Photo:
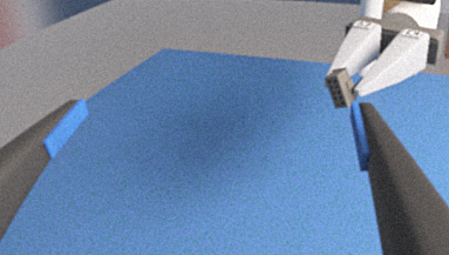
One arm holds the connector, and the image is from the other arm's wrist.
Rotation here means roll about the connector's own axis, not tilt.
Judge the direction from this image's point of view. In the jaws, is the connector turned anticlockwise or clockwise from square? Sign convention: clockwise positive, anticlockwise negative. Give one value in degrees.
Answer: -23
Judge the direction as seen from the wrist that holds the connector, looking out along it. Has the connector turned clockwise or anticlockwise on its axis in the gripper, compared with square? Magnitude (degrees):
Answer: Clockwise, 23°
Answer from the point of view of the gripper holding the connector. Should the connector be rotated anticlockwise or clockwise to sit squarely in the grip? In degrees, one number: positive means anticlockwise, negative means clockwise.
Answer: 23
